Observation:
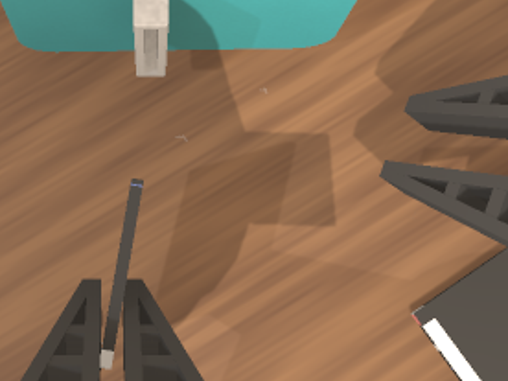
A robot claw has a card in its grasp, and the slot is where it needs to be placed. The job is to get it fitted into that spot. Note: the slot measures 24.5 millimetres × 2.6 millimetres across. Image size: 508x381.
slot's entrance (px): (150, 53)
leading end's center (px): (136, 182)
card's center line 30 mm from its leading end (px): (108, 345)
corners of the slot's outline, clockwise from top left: (143, 29), (158, 29), (157, 74), (144, 74)
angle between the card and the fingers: 64°
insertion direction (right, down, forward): [0.00, -0.97, 0.23]
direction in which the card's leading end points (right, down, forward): [0.17, -0.98, 0.09]

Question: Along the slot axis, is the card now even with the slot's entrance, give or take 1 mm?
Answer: no
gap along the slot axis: 24.5 mm
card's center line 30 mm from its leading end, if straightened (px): (137, 350)
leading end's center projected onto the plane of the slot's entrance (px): (135, 56)

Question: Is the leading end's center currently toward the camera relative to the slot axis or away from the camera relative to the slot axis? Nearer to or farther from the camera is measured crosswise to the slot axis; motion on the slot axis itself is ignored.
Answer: away

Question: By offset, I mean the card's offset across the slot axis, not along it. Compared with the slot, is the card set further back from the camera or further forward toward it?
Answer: Further back

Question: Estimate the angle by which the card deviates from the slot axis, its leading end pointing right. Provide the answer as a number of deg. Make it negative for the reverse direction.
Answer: 10

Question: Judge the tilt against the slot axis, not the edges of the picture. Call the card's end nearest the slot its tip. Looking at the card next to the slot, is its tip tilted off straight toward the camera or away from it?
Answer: Its tip is tilted off toward the camera.

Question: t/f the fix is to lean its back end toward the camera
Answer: true

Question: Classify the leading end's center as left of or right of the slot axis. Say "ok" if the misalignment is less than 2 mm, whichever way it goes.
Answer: left
